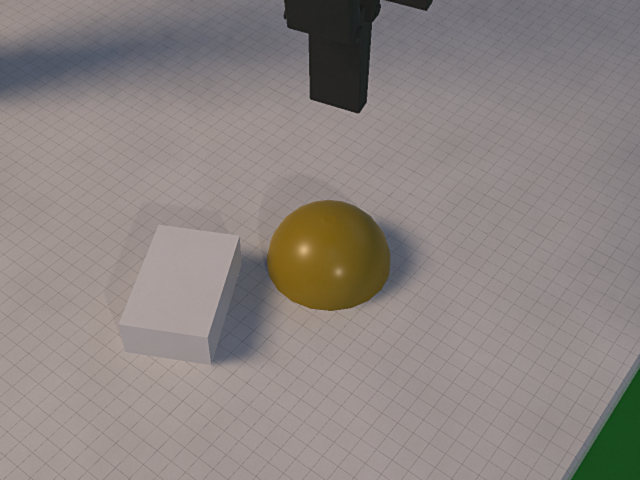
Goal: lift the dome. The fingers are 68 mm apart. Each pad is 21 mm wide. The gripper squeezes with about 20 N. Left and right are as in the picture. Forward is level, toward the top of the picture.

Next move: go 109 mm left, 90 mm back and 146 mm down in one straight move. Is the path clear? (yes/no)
no
